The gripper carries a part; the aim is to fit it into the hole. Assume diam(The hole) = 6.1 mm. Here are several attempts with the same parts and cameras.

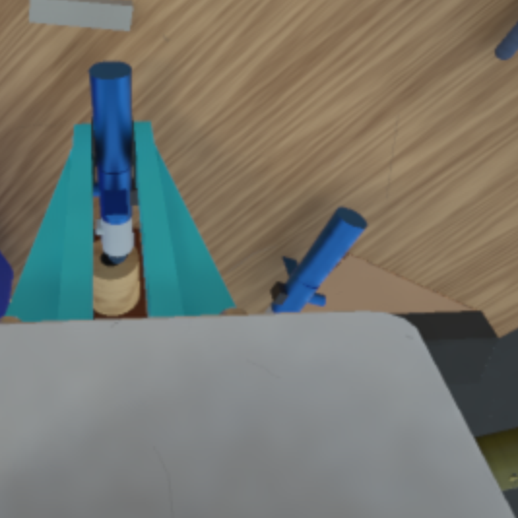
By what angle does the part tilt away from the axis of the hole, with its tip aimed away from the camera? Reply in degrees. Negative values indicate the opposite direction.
0
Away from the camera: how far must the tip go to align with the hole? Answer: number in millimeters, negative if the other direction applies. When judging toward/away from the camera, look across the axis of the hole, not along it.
1
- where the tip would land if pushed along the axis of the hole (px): [118, 260]
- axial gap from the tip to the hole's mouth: 1 mm

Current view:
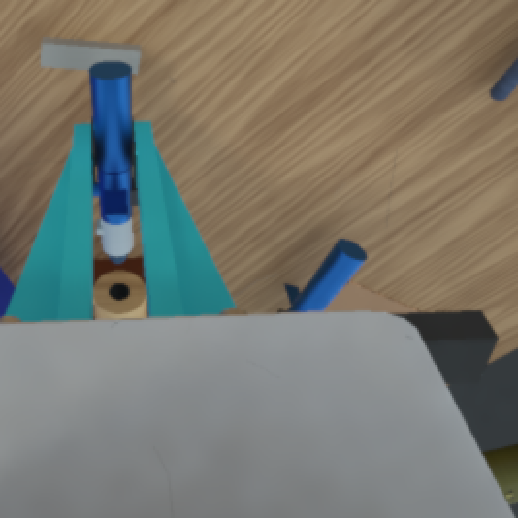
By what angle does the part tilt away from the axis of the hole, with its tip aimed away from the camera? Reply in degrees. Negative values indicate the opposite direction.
0
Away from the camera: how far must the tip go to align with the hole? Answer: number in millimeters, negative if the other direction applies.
0
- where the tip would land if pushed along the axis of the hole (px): [119, 291]
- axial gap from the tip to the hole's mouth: 14 mm

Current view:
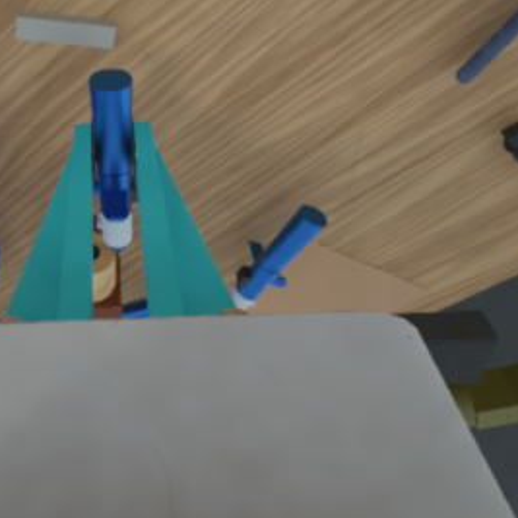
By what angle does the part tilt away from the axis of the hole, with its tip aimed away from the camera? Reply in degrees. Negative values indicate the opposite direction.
0
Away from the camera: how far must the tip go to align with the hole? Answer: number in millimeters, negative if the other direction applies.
6
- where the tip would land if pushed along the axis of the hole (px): [117, 268]
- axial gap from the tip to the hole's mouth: 10 mm

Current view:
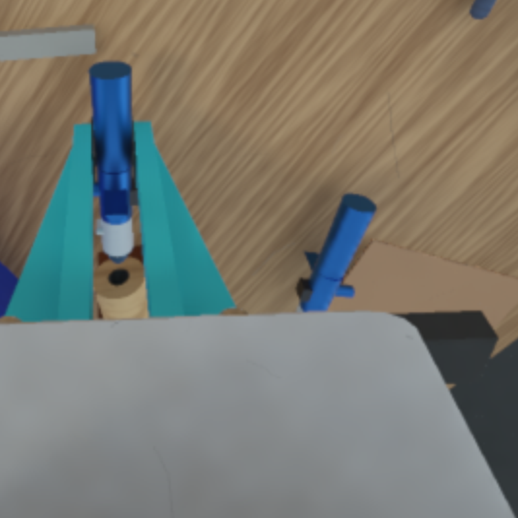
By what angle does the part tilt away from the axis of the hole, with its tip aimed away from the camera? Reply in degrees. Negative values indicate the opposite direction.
4
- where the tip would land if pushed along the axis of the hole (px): [123, 275]
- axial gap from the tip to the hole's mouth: 7 mm
